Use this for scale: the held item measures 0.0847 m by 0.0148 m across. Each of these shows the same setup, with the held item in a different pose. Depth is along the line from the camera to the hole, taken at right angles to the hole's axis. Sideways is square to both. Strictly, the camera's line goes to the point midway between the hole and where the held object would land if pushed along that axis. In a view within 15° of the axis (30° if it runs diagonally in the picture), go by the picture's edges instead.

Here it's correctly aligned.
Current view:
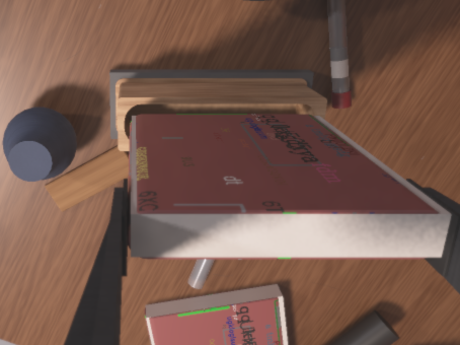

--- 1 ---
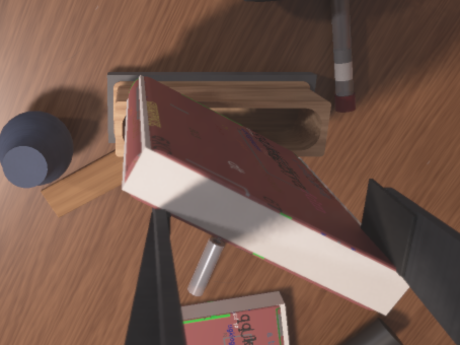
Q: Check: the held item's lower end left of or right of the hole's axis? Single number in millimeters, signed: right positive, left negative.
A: -3

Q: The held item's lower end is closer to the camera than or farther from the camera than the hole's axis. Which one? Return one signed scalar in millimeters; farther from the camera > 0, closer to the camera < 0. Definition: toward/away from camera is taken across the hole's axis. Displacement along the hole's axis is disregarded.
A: -2

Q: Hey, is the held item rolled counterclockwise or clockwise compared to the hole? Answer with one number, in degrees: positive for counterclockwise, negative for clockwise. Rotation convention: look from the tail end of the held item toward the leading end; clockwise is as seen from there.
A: -27.5

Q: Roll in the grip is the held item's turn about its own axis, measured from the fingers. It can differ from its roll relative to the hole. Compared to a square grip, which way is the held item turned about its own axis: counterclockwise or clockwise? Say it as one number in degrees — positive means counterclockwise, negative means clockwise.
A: -27.5

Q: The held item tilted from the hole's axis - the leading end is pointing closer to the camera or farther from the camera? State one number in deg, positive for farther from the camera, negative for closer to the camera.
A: 0.0

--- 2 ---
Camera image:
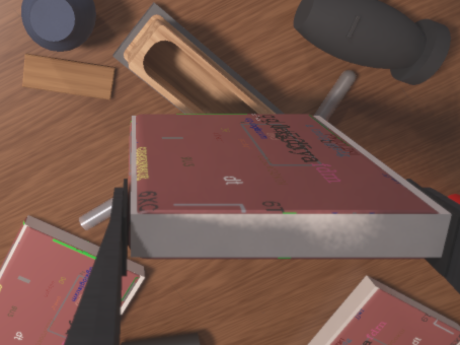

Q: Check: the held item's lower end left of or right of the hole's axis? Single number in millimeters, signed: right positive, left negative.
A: -3

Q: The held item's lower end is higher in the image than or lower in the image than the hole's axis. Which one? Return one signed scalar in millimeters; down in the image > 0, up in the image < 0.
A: 3

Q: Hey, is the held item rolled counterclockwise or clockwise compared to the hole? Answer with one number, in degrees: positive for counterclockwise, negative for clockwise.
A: 38.8

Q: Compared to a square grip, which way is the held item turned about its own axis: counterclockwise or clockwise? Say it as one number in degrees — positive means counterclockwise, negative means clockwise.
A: 0.0

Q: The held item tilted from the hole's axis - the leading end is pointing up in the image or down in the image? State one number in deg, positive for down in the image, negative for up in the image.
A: 0.8

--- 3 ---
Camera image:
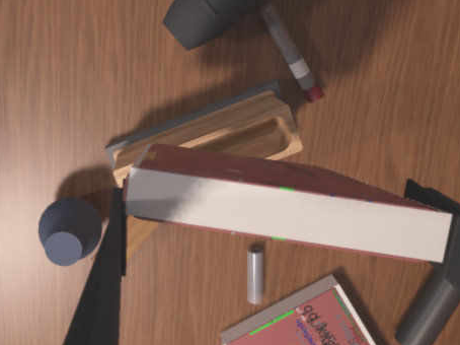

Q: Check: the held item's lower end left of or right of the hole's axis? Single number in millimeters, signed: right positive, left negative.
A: 10

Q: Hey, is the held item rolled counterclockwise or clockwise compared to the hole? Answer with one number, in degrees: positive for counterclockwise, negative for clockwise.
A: -29.6

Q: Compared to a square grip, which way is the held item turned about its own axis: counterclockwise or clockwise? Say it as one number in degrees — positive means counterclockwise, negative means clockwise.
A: -7.8

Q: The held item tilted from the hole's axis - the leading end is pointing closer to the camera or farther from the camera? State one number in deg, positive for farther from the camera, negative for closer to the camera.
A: 10.8

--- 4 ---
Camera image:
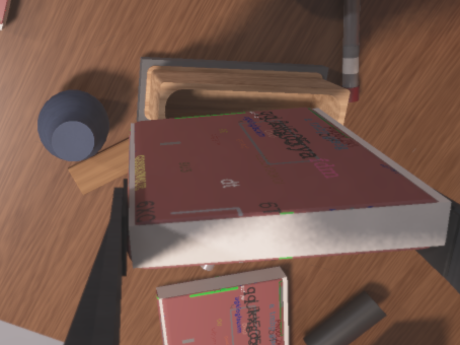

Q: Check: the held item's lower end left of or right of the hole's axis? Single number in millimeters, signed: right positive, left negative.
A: -22

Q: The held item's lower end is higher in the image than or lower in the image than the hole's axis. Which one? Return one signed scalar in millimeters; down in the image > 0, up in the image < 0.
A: 2

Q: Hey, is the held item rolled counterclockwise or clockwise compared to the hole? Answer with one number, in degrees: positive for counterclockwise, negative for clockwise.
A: 8.3

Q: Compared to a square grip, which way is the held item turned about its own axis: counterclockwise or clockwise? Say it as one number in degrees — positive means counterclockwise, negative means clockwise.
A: 4.9

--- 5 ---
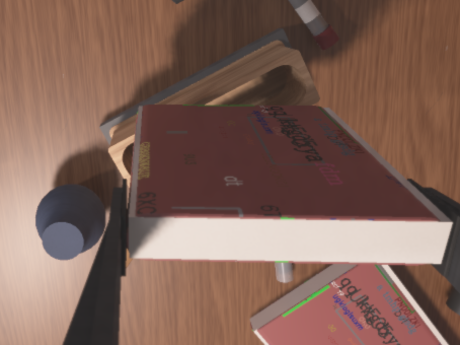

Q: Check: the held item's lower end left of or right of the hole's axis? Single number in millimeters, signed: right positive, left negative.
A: 8

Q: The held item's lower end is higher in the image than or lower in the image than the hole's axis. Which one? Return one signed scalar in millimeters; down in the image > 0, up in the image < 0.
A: -3

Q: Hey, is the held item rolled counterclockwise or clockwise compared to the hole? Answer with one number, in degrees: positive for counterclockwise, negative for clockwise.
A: -28.7

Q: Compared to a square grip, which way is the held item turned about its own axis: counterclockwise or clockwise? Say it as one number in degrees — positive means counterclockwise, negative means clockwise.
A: 0.2

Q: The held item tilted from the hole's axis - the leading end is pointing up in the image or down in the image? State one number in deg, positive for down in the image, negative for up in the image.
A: -6.5

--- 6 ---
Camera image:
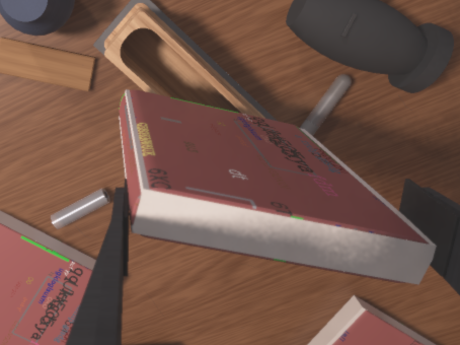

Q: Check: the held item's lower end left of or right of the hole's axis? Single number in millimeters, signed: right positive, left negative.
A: 1

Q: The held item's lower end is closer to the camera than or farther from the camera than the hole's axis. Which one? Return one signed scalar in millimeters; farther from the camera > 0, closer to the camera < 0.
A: 8

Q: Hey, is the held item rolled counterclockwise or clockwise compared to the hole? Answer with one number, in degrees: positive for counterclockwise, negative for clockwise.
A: 28.2

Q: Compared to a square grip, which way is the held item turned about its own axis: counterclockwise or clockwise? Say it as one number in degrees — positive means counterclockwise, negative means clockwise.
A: -13.6

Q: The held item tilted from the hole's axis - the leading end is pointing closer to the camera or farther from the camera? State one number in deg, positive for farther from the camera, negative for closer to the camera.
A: -3.8

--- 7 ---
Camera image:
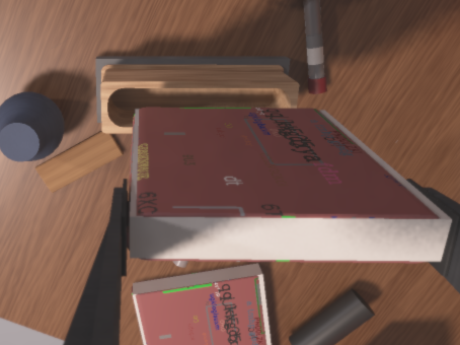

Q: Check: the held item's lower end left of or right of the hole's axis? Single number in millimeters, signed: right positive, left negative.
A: 8

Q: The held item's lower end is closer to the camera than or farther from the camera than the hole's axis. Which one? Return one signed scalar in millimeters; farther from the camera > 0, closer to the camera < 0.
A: 6

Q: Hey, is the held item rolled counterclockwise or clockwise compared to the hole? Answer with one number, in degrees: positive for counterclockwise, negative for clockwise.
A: 0.0

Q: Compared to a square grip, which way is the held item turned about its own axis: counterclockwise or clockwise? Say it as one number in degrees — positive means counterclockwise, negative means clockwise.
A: 0.0

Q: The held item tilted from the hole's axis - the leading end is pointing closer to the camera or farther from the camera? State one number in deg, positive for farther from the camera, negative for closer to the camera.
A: -1.0
